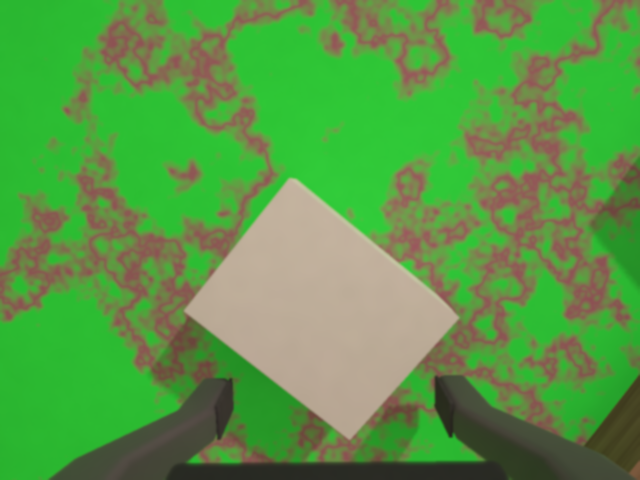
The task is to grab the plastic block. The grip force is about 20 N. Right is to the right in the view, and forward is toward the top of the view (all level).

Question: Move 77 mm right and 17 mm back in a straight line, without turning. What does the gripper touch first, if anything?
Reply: The plastic block
